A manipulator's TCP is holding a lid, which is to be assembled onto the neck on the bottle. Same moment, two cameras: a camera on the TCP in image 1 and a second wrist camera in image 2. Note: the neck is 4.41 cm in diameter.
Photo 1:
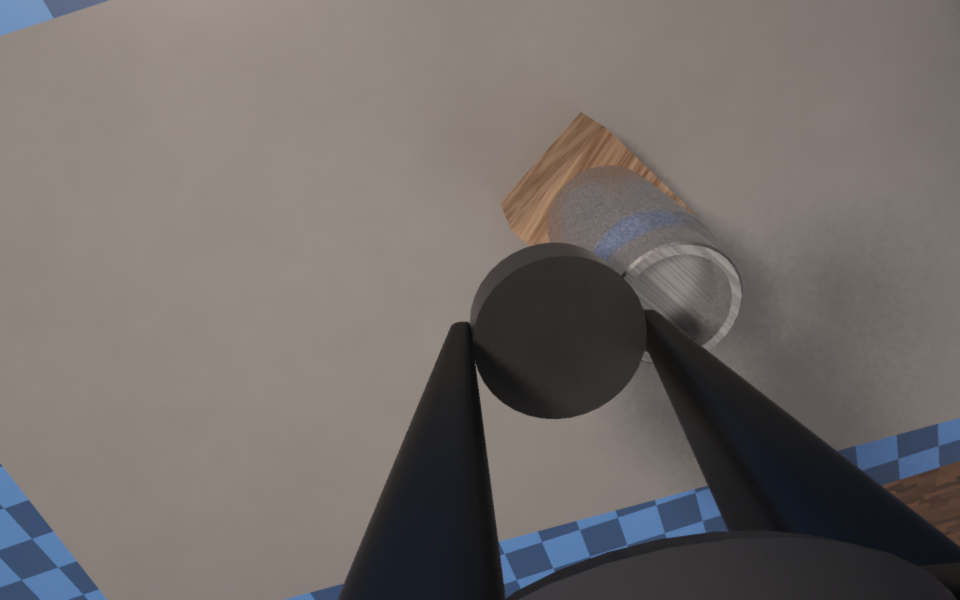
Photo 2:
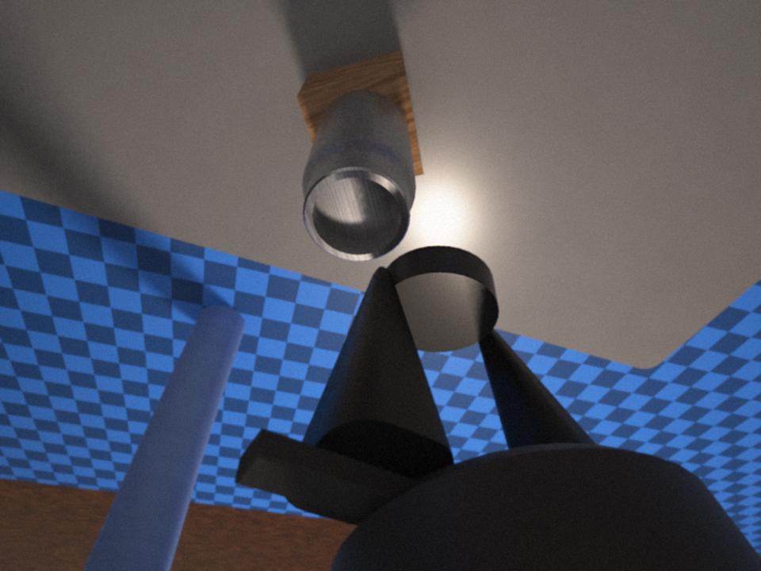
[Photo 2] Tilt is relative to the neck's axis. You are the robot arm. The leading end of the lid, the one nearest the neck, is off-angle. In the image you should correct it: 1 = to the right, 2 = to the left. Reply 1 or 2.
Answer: 2
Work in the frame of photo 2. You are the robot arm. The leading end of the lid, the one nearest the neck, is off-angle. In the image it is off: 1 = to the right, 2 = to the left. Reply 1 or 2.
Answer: 1
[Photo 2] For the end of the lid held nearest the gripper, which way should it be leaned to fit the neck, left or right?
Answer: right
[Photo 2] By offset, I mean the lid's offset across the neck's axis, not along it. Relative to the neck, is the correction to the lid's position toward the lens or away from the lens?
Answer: Toward the lens
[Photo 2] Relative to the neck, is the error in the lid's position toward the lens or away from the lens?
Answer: Away from the lens
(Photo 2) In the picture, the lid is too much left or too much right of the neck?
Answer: Too much right
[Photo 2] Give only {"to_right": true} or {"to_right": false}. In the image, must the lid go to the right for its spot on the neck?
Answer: {"to_right": false}
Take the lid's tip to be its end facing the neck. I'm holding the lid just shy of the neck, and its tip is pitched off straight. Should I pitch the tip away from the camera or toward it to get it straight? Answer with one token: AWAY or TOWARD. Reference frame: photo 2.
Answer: AWAY
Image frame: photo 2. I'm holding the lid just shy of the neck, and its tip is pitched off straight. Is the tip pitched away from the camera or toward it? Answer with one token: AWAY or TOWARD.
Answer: TOWARD
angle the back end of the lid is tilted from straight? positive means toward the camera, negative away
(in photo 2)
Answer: -5°
